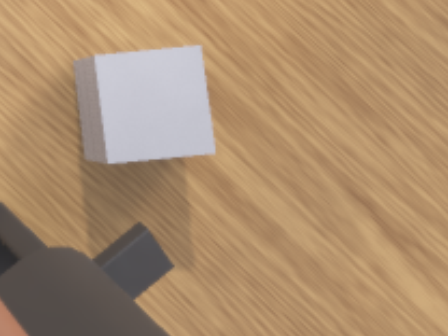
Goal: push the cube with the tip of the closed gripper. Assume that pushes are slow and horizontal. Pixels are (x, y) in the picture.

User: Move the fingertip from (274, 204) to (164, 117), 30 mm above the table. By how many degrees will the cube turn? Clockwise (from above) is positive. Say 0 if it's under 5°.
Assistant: 0
